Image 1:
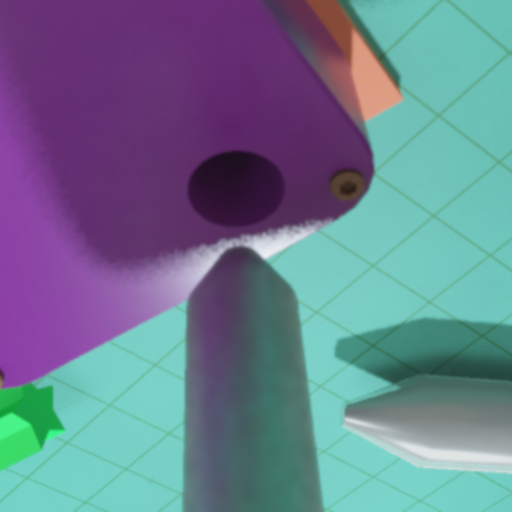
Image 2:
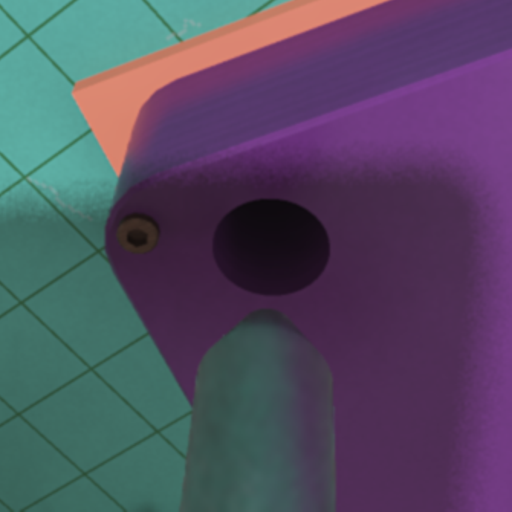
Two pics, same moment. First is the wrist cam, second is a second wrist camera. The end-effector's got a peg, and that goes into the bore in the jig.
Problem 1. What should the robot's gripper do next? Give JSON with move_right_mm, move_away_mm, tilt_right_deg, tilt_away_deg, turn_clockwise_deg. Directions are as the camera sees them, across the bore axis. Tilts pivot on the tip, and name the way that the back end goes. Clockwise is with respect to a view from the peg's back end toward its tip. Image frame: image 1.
{"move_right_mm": 0.0, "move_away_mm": 0.0, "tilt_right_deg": 0, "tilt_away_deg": 0, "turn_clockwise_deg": 0}
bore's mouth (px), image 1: [236, 190]
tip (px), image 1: [239, 261]
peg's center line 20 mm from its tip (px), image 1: [247, 400]
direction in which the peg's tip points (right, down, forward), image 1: [-0.05, -0.55, 0.83]
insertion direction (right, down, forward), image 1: [-0.05, -0.55, 0.83]
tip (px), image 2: [267, 329]
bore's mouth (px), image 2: [270, 248]
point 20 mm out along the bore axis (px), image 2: [264, 375]
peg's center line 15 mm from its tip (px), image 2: [261, 444]
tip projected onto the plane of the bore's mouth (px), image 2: [271, 248]
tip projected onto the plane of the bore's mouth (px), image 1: [236, 190]
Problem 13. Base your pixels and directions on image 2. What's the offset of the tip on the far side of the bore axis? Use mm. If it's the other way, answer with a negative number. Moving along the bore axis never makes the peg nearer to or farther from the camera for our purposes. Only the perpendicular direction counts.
0
